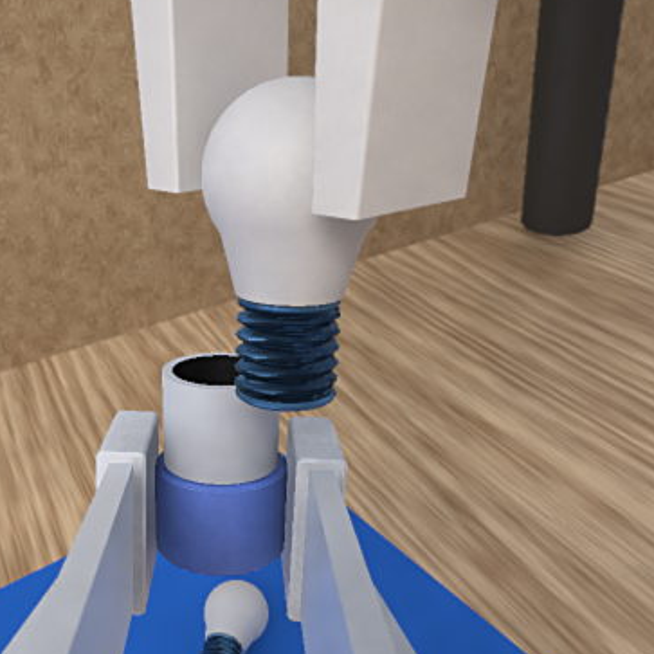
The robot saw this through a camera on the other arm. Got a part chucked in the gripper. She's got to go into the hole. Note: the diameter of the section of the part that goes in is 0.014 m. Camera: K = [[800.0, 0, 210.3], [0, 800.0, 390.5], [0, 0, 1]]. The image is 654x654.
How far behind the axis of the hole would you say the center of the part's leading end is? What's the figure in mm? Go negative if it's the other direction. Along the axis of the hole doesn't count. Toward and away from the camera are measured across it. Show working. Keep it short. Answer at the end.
Leading end at [284, 395], hole at [221, 369]
Gap along the axis ≈ 1.0 mm
Pushed straight in, it lands at [284, 402]
Its miss has a component of 31.1 px toward the viewer
Scale that way ≈ 2.26 px/mm
Offset = 31.1 / 2.26 = 13.8 mm
Final answer: -13.8
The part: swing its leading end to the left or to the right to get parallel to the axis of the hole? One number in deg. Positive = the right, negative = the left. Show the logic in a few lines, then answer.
Leading end at [284, 395]
30 mm back along its center line: [294, 166]
If it were straight, that would be at [292, 167]
The difference has a component of 2.2 px to the right
At about 8.11 px/mm, that's 2.2 / 8.11 = 0.3 mm
Its rear end leans asin(0.3 / 30) = 1° that way, so its leading end points to the left
Final answer: +1
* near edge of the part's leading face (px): [286, 412]
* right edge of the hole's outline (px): [271, 370]
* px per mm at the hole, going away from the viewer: 2.0
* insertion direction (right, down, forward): [0.00, 0.94, 0.33]
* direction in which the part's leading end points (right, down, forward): [-0.01, 0.95, 0.32]
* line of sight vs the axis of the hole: 72 deg
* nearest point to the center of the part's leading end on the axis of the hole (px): [221, 363]
